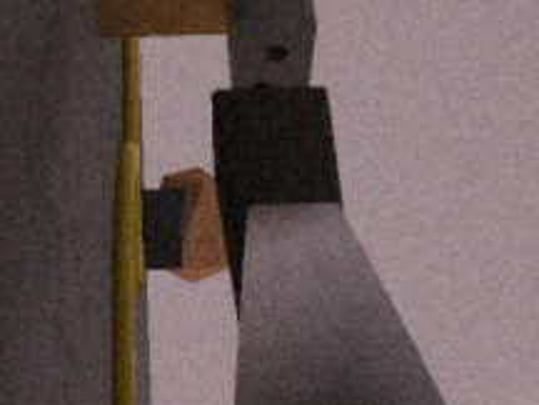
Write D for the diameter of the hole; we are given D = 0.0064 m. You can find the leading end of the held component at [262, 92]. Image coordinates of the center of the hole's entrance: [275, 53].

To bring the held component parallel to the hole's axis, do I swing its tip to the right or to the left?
Right

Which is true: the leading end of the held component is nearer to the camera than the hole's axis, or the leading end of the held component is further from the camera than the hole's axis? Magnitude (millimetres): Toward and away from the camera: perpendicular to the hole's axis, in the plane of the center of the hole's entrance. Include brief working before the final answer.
Tip at [262, 92], hole at [275, 53]
Gap along the axis ≈ 12.0 mm
Pushed straight in, it lands at [258, 56]
Its miss has a component of 0.8 px further from the camera
Scale that way ≈ 2.66 px/mm
Offset = 0.8 / 2.66 = 0.3 mm
Answer: 0.3 mm further

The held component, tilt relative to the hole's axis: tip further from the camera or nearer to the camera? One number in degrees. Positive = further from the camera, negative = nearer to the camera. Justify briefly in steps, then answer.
If it were straight, the held component would be seen about 50° from end-on
It's seen about 30° from end-on
Its rear end leans 50 - 30 = 20° nearer to the camera, so its tip points further from the camera
Answer: +20

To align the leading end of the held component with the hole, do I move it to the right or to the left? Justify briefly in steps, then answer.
Tip at [262, 92], hole at [275, 53]
Gap along the axis ≈ 12.0 mm
Pushed straight in, it lands at [258, 56]
Its miss has a component of 16.7 px to the left
Scale that way ≈ 3.96 px/mm
Offset = 16.7 / 3.96 = 4.2 mm
Answer: Right

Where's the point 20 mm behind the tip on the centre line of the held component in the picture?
[269, 136]

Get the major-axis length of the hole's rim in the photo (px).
25

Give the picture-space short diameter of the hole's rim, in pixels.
17

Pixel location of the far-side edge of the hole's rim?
[276, 62]

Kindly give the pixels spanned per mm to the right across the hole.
4.0

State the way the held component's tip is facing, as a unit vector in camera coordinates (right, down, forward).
[0.00, -0.65, 0.76]

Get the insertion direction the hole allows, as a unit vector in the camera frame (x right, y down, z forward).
[-0.03, -0.87, 0.50]

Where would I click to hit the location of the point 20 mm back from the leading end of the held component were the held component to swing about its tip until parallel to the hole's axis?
[269, 157]

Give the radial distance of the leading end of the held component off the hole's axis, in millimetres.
4.2
